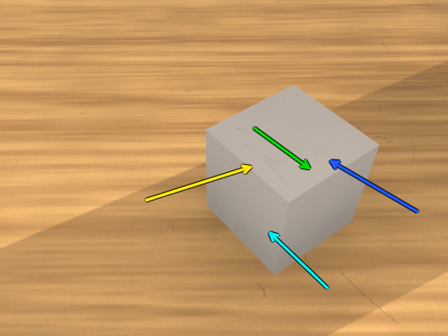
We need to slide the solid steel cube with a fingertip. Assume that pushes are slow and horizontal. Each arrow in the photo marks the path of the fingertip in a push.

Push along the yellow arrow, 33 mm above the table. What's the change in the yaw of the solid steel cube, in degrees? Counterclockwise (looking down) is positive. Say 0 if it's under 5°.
0
